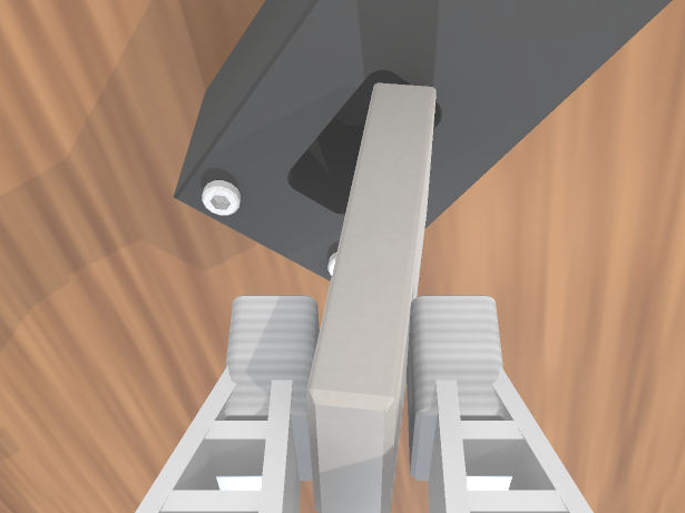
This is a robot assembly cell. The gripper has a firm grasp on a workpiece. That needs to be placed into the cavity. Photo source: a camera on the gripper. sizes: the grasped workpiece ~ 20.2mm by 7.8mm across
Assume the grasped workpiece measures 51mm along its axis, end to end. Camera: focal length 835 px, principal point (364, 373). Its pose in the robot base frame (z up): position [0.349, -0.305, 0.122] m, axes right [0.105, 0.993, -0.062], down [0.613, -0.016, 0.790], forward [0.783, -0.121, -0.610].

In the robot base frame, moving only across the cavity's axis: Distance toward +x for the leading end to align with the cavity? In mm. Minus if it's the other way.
+2
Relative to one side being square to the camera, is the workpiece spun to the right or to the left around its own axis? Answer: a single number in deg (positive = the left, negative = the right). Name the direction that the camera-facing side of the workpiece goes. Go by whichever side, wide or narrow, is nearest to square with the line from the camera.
+6
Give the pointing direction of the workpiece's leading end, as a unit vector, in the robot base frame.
[0.06, 0.06, -1.00]
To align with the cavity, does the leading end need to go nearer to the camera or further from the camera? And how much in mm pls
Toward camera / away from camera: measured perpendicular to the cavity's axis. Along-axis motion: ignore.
further, 3 mm
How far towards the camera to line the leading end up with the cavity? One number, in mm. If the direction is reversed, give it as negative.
-3
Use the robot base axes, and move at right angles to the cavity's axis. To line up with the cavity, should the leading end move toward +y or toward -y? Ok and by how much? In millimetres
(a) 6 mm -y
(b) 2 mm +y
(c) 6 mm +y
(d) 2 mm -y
a
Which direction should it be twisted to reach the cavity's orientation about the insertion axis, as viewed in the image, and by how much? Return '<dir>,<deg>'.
clockwise,36
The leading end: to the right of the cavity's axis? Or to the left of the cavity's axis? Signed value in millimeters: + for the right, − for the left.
+6
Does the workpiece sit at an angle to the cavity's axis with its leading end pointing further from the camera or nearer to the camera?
further
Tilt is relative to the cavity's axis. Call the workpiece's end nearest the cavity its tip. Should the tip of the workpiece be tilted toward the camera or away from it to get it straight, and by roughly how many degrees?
Toward the camera, 3°
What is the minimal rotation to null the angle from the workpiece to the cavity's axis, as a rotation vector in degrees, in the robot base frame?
[-3, 3, 0]
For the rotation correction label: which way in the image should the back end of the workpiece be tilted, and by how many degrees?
Right, 4°
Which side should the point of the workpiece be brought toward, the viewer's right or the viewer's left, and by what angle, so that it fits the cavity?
The viewer's left, 4°
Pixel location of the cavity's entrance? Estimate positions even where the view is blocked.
(361, 148)
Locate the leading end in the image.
(402, 150)
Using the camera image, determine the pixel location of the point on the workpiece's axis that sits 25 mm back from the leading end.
(381, 278)
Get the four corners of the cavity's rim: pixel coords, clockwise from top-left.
(379, 62), (450, 111), (346, 219), (280, 181)
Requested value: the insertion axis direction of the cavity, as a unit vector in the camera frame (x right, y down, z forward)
[0.06, -0.79, 0.61]
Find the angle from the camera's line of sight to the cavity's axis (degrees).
37 deg
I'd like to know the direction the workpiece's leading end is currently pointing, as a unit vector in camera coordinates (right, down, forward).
[0.12, -0.75, 0.65]
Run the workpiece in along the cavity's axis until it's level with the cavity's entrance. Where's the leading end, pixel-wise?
(403, 133)
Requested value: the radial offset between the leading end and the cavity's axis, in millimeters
6 mm
